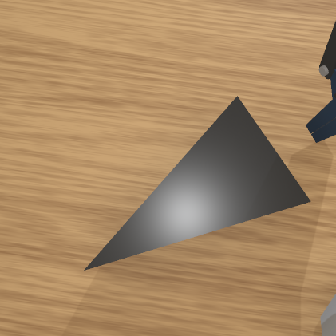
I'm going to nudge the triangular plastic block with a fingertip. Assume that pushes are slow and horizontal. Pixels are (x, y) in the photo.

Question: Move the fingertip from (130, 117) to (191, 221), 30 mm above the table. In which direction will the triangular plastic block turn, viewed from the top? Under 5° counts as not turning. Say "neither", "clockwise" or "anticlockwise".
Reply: anticlockwise
